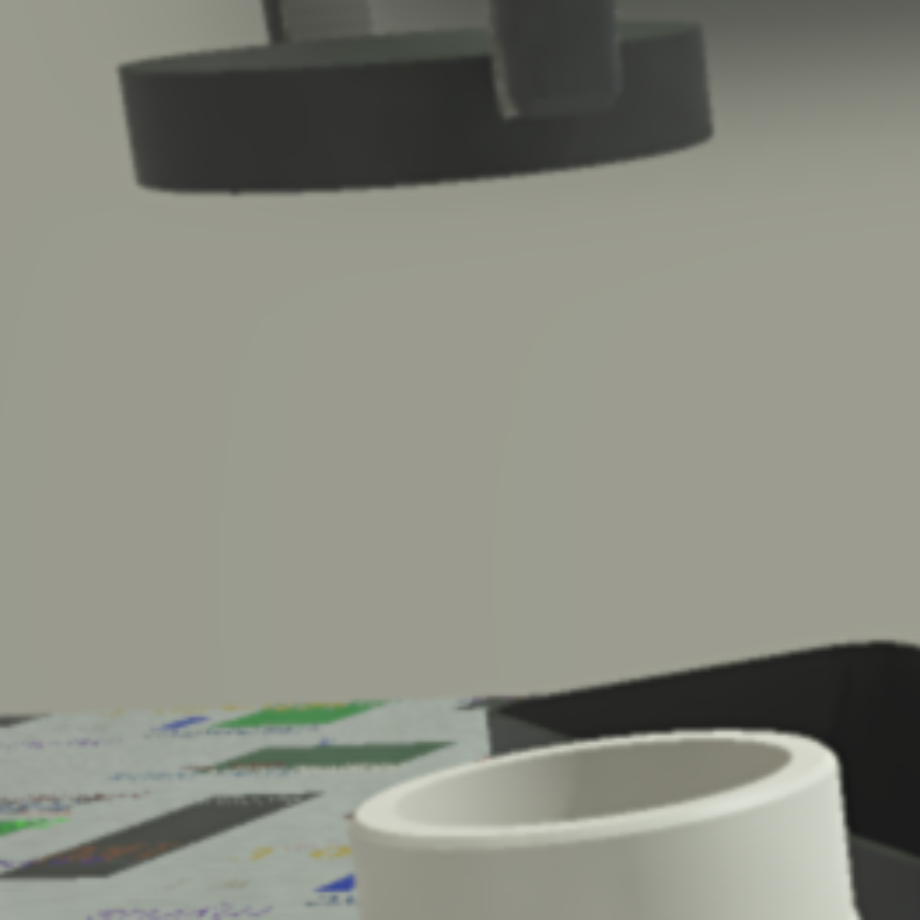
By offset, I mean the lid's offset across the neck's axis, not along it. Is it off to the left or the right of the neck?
left

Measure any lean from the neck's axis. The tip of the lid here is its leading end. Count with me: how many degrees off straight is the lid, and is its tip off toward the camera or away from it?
8 degrees, away from the camera.

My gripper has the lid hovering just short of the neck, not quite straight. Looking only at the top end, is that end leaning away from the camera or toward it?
Toward the camera.

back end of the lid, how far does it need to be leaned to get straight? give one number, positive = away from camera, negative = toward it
+8°
